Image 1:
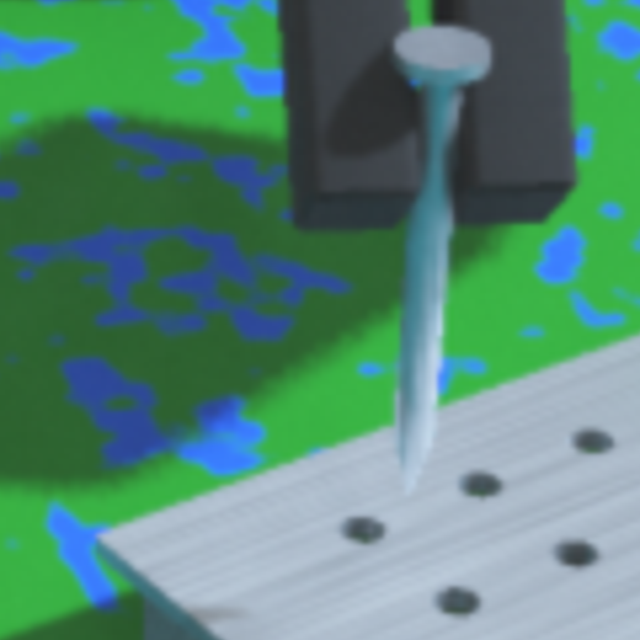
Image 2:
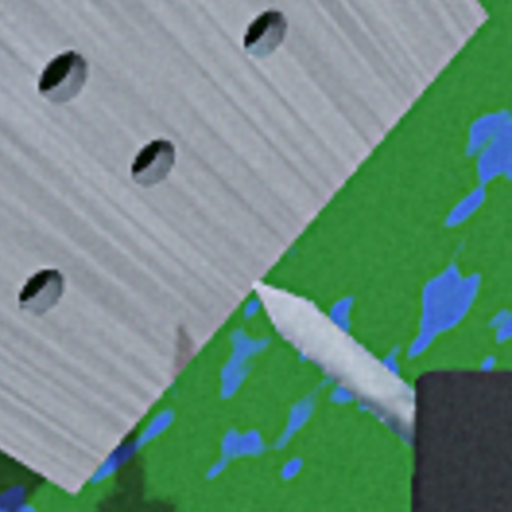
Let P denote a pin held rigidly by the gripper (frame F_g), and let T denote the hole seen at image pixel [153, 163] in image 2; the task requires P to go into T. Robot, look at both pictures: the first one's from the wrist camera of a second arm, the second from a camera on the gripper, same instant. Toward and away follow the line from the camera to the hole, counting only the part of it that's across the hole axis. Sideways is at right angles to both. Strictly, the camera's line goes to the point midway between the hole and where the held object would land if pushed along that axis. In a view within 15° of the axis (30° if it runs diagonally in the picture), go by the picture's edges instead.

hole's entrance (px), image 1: (457, 601)
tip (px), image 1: (408, 491)
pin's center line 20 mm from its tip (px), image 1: (429, 224)
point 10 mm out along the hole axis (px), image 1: (467, 480)
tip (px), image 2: (255, 284)
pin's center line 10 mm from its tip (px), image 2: (354, 369)
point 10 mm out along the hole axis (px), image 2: (248, 242)
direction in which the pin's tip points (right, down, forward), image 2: [-0.66, -0.56, 0.49]
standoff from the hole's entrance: 10 mm
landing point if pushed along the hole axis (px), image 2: (166, 208)
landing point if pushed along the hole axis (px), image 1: (400, 607)
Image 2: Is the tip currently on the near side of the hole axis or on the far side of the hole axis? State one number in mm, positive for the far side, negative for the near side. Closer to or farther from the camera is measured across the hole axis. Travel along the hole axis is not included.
4
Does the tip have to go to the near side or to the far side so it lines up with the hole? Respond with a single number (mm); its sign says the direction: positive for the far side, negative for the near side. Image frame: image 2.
-4
